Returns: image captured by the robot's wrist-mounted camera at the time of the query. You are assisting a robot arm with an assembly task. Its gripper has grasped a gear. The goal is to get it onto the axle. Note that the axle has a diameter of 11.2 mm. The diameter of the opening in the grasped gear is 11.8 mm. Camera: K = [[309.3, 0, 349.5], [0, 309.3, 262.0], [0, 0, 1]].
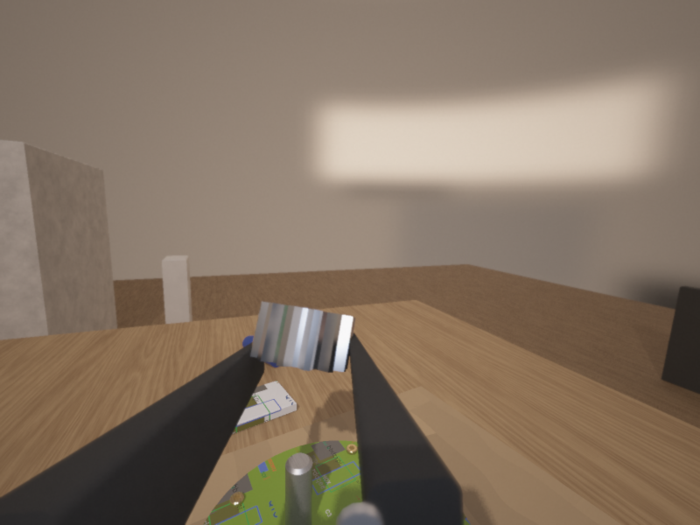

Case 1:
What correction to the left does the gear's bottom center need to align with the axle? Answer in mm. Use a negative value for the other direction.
-0.1

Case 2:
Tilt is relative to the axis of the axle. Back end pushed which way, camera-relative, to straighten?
Toward the camera.

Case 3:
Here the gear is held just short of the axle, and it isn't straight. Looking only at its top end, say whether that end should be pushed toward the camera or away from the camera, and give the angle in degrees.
Toward the camera, 19°

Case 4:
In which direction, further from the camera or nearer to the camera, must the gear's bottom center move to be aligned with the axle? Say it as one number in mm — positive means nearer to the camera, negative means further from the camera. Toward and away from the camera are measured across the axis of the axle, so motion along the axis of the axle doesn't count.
-1.8

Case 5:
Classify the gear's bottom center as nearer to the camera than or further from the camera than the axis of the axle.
Nearer

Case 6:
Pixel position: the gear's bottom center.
(299, 361)

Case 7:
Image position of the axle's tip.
(299, 460)

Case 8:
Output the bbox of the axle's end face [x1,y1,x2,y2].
[288, 453, 309, 469]

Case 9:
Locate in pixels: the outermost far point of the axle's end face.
(299, 453)

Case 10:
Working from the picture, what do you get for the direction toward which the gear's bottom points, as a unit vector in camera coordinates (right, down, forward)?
[-0.16, 0.97, -0.20]

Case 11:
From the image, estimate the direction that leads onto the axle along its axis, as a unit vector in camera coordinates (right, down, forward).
[-0.03, 0.99, 0.16]

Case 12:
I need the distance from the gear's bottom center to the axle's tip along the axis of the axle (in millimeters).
44.9 mm

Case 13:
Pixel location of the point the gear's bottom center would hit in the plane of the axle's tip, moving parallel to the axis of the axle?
(298, 464)
